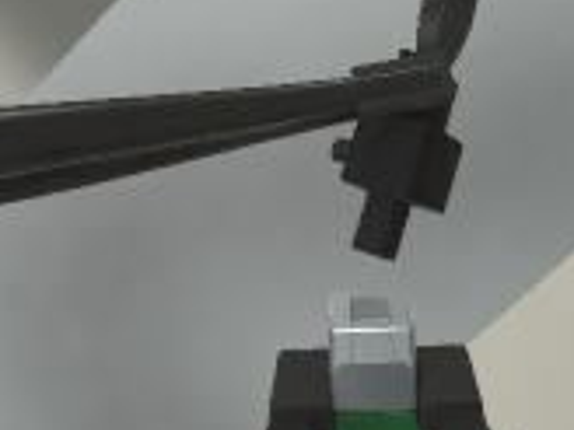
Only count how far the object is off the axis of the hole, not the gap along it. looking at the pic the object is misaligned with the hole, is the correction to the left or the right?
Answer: to the left

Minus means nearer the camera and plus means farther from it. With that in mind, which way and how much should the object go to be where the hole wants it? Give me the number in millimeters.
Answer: -21.1 mm

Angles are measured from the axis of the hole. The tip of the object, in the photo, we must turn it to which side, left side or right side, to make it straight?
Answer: right

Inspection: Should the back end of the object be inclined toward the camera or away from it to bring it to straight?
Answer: The back end should be inclined 14° toward the camera.
